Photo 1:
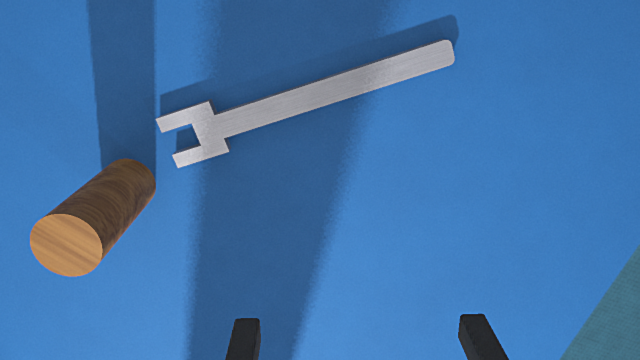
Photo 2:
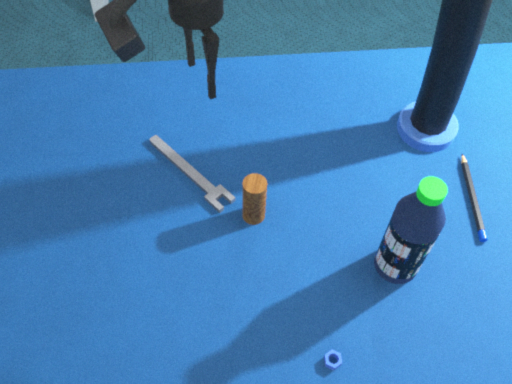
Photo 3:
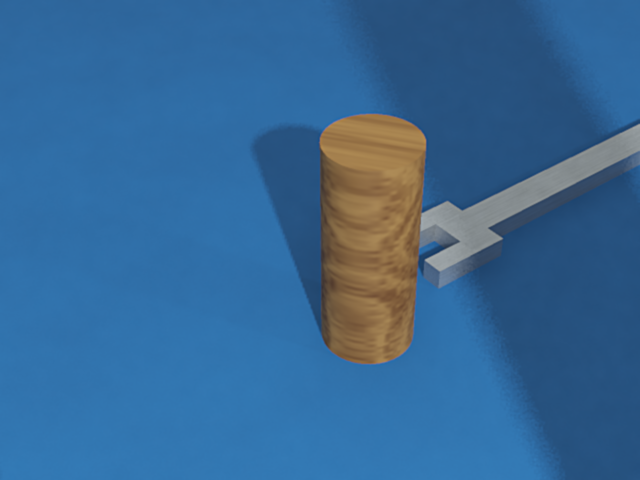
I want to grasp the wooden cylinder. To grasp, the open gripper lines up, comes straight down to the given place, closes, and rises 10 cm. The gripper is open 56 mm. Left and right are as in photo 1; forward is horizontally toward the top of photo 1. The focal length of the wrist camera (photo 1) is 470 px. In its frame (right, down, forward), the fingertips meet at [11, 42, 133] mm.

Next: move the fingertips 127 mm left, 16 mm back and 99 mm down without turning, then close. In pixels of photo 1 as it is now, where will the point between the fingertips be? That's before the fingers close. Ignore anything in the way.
[79, 225]

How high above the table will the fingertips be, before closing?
56 mm

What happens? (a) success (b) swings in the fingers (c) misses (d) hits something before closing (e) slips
a
